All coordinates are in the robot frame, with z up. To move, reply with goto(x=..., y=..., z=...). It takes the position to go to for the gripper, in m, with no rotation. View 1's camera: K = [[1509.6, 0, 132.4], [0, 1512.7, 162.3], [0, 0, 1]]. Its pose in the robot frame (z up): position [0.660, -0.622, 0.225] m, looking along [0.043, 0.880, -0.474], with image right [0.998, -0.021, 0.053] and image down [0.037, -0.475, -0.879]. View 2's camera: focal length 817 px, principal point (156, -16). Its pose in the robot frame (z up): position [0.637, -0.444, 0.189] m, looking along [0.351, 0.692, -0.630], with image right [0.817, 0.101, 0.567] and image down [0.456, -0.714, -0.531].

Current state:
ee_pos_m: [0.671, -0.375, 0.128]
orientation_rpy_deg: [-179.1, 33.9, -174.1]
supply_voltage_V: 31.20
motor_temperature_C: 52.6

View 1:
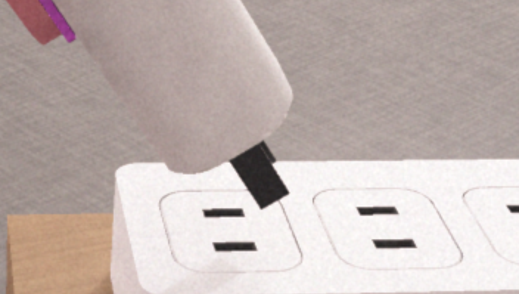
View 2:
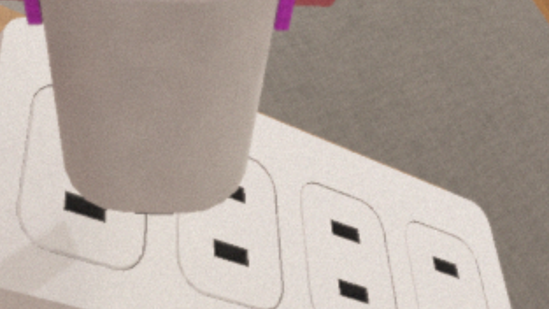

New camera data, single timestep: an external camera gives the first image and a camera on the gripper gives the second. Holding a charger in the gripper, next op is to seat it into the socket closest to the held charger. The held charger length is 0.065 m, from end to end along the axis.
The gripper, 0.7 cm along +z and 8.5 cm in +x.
goto(x=0.756, y=-0.375, z=0.135)
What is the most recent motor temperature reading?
52.6 C
